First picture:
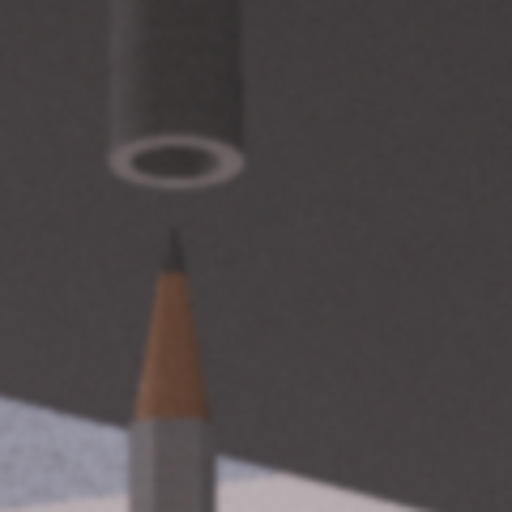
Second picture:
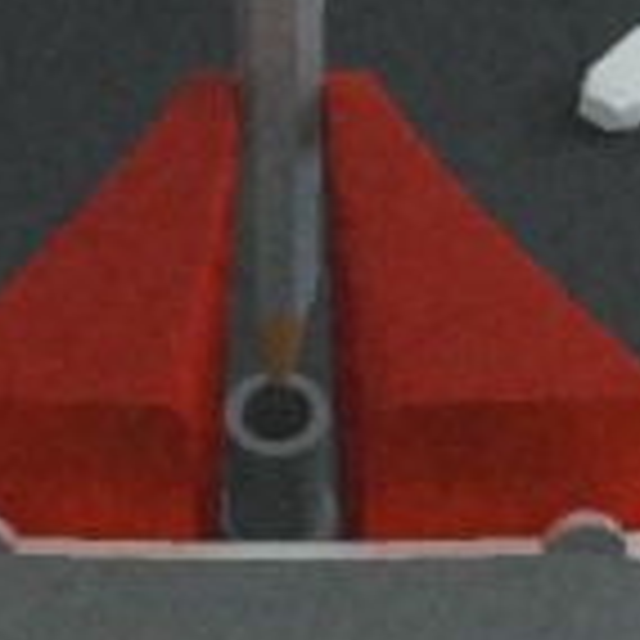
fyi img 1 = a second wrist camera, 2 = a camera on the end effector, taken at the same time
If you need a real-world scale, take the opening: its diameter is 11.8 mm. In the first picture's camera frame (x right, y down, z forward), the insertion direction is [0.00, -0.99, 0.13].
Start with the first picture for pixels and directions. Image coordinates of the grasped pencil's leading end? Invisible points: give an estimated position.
(173, 229)
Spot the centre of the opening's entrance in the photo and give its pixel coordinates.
(176, 163)
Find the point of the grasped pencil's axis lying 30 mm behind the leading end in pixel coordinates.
(173, 475)
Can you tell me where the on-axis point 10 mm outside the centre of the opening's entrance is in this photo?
(176, 236)
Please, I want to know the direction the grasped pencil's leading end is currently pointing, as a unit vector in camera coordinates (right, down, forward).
[0.00, -1.00, 0.07]
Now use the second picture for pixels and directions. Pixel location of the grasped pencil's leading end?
(278, 403)
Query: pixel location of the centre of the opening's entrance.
(276, 411)
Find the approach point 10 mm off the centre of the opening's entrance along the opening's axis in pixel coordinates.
(276, 374)
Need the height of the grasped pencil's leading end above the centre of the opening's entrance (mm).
11.5 mm
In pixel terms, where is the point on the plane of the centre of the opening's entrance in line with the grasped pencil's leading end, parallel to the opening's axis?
(278, 445)
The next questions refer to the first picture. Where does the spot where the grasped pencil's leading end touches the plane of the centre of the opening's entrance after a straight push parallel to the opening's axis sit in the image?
(173, 142)
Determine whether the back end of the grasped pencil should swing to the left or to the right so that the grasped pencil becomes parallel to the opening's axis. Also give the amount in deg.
0 degrees
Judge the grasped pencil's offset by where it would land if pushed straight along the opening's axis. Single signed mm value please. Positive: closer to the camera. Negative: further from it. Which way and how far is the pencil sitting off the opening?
6.7
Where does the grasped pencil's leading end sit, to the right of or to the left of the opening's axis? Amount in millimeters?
left, 0.3 mm
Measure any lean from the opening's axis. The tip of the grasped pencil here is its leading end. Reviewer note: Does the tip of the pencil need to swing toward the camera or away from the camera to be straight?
The tip needs to swing 3° away from the camera.
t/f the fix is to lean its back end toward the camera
true
